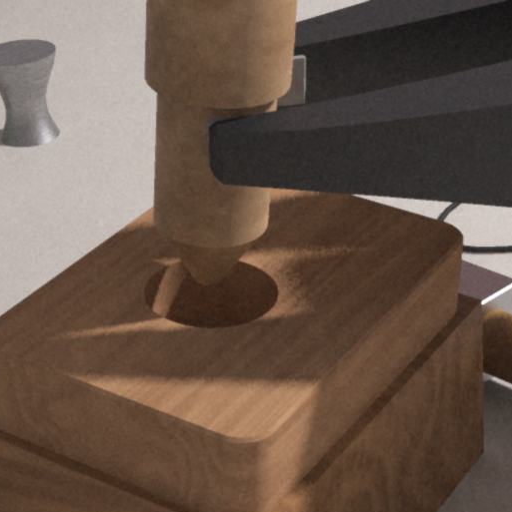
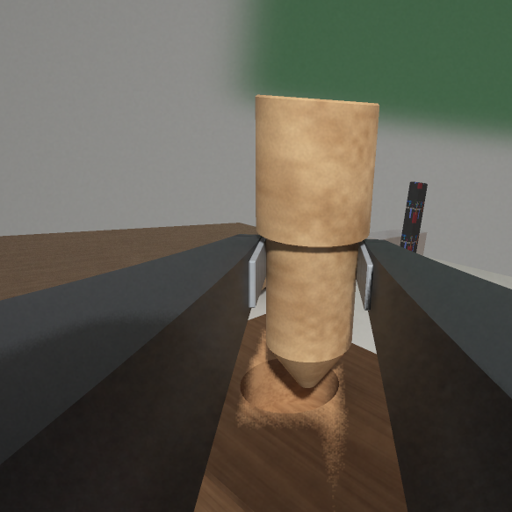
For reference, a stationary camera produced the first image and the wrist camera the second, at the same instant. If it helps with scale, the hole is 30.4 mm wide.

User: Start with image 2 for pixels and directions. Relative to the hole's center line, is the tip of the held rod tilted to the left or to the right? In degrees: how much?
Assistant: 0°

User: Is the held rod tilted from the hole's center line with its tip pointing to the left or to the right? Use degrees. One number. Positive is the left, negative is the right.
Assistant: 0

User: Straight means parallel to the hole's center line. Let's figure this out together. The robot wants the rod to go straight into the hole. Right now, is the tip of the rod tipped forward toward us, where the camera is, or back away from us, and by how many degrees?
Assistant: Back away from us, 2 degrees.

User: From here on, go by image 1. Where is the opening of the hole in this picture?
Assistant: (211, 291)

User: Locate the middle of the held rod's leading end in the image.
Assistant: (207, 278)

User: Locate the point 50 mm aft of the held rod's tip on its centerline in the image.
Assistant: (217, 76)

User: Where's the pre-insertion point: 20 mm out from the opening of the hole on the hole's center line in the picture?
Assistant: (211, 213)

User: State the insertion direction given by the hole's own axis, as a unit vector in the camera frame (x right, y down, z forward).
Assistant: [-0.01, 0.85, 0.52]

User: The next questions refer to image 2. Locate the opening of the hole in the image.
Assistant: (290, 382)

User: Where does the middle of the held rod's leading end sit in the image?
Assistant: (307, 382)

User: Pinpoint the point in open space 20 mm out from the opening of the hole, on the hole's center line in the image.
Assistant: (292, 323)

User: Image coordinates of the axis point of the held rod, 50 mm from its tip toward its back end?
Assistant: (313, 227)

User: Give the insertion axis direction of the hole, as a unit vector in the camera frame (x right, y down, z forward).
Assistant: [-0.07, 0.96, 0.27]

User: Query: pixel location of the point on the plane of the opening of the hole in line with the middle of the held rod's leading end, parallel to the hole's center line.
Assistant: (307, 382)

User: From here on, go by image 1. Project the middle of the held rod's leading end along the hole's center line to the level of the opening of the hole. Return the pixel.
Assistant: (207, 279)
